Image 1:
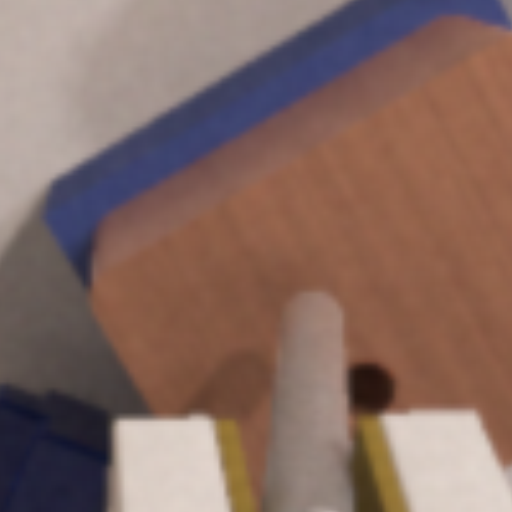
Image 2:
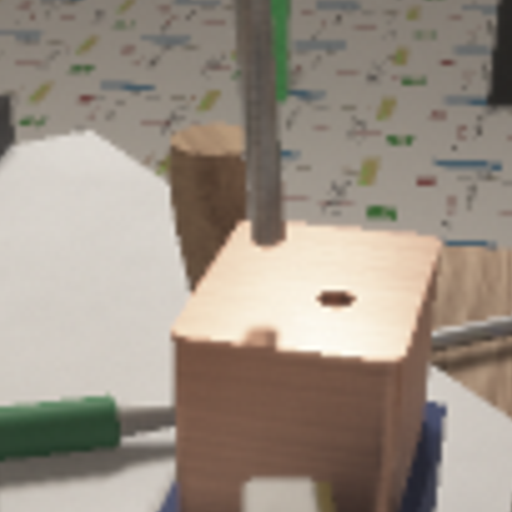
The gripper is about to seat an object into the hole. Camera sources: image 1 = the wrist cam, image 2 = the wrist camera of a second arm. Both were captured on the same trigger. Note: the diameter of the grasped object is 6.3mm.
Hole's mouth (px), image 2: (335, 298)
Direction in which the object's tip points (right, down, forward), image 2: [0.10, 0.76, 0.64]
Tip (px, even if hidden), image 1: (311, 320)
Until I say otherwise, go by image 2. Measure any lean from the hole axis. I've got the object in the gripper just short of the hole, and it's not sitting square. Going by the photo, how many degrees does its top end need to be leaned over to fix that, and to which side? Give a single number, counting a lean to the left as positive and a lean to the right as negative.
-4.3°
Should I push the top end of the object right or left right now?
Right
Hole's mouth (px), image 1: (365, 392)
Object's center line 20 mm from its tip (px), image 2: (261, 133)
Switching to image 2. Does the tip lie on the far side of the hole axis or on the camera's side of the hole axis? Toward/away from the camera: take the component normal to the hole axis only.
Far side
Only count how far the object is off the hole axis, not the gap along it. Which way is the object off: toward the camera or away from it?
Away from the camera, 1.5 mm.
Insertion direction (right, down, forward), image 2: [0.02, 0.81, 0.59]
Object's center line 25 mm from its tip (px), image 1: (310, 375)
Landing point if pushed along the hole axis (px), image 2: (267, 294)
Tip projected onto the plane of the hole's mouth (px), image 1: (301, 299)
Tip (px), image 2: (268, 240)
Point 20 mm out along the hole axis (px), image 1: (391, 442)
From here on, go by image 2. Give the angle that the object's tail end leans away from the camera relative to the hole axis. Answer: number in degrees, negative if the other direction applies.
-4.1
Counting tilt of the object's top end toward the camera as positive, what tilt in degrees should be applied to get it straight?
-4.1°
